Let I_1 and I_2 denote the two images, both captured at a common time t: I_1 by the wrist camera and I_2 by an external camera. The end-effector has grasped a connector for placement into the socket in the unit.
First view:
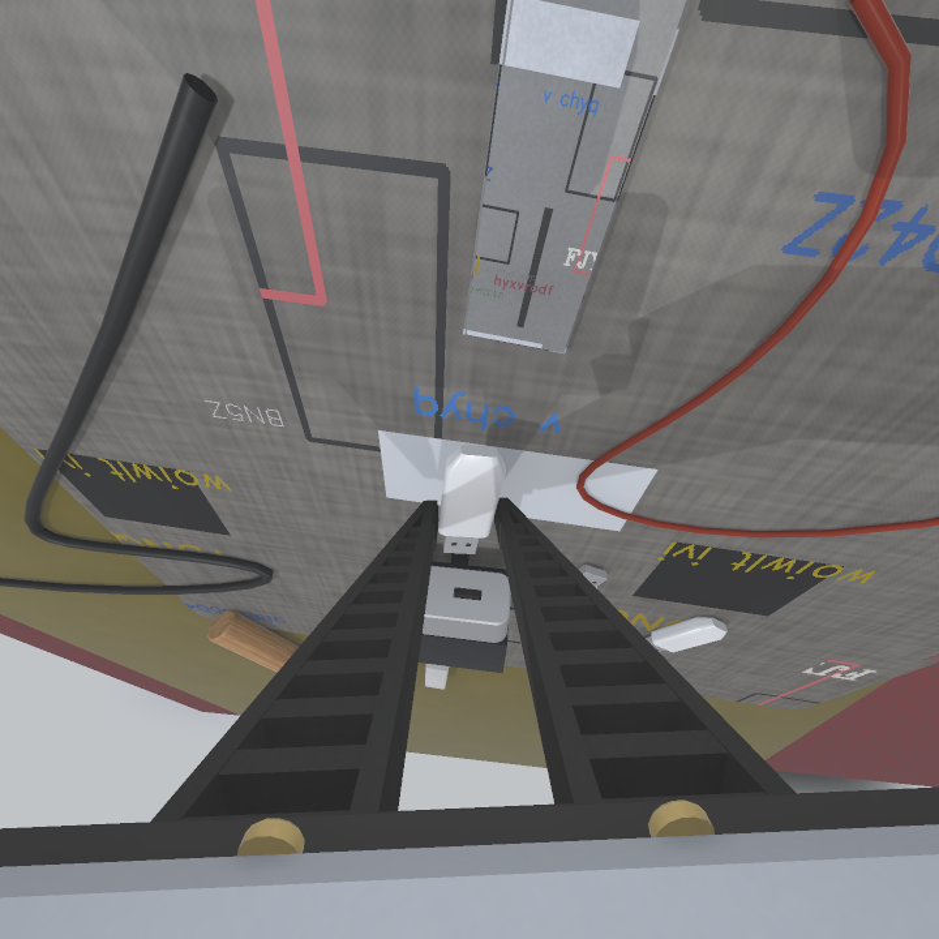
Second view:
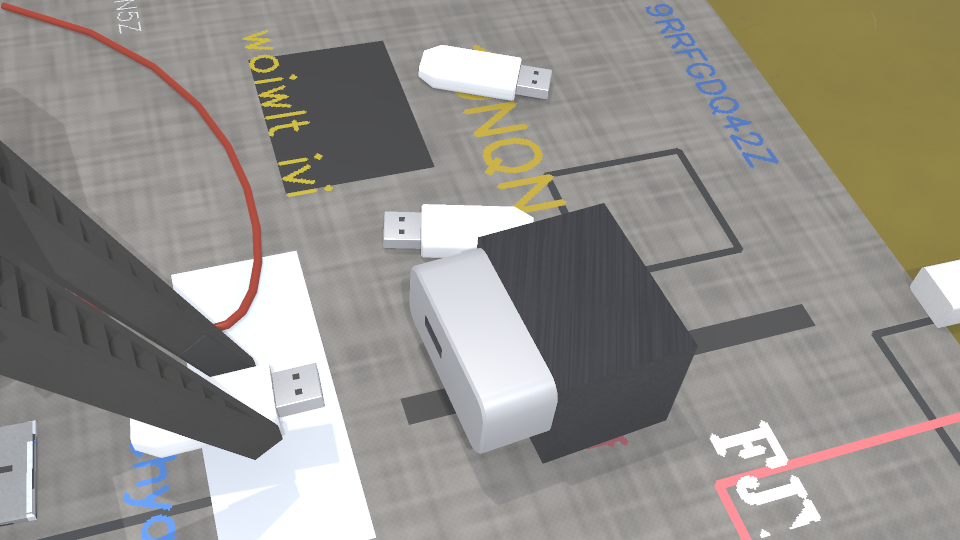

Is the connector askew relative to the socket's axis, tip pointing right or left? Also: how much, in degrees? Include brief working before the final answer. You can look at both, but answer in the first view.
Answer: Tip at (459, 549)
30 mm back along its center line: (470, 493)
If it were straight, that would be at (456, 499)
The difference has a component of 14.2 px right
At about 3.06 px/mm, that's 14.2 / 3.06 = 4.6 mm
Its tail end leans asin(4.6 / 30) = 9° that way, so its tip points left
Final answer: Left, 9 degrees

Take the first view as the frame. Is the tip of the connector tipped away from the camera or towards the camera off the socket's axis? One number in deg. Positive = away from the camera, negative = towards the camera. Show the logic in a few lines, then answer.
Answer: If it were straight, the connector would be seen about 32° from end-on
It's seen about 38° from end-on
Its tail end leans 38 - 32 = 6° away from the camera, so its tip points towards the camera
Final answer: -6

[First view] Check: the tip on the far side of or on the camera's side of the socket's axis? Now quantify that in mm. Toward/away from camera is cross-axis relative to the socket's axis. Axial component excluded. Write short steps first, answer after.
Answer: The first view: tip at (459, 549), socket at (467, 593)
The second view: tip at (320, 384), socket at (433, 336)
Let g be the gap along the axis, d the offset away from the first view's camera, and s the offset to the right in the first view
s ≈ -2.6 mm
In the first view it looks 16.3 mm out along the axis: 0.44 g + 0.9 d + 0.01 s = 16.3
In the second view it looks 31.7 mm out along the axis: 0.97 g + 0.18 d + 0.16 s = 31.7
Solving: g = 32.7 mm, d = 2.1 mm
Final answer: Far side, 2.1 mm

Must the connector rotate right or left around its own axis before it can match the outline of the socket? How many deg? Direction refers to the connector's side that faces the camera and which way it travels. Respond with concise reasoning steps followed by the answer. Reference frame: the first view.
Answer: Across its tip, its midline runs from (443, 548) to (474, 549)
Matched to the socket, that would run from (443, 546) to (474, 551)
So it's rolled about 9° right
Final answer: Left, 9 degrees
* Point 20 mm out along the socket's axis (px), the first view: (466, 570)
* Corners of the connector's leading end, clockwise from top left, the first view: (443, 543), (474, 545), (475, 554), (443, 553)
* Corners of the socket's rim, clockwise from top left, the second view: (425, 314), (442, 349), (441, 359), (424, 324)
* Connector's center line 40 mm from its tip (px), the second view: (166, 421)
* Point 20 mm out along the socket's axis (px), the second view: (362, 357)
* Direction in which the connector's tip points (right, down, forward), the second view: [0.97, -0.22, 0.14]
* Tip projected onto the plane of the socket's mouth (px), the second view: (436, 348)
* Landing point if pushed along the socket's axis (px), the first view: (461, 589)

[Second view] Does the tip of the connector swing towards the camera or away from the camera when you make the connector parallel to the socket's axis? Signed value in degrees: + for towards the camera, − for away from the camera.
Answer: -10

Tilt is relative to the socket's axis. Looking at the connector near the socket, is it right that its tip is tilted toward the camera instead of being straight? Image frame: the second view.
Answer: Yes

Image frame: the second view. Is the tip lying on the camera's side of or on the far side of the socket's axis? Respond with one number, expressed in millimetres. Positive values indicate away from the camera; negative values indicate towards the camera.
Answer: -0.1
